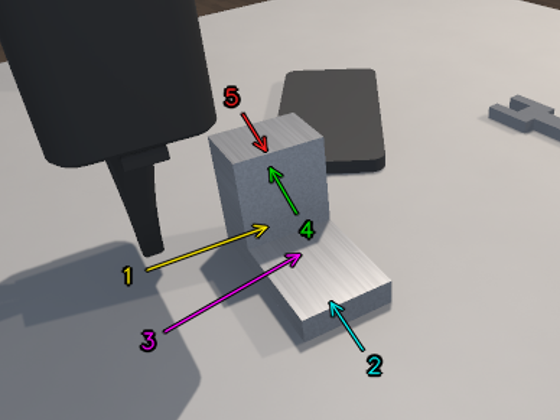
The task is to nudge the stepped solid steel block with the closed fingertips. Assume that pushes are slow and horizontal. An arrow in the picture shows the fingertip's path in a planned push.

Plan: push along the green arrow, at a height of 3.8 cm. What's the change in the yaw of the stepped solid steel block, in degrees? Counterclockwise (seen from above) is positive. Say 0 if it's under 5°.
0
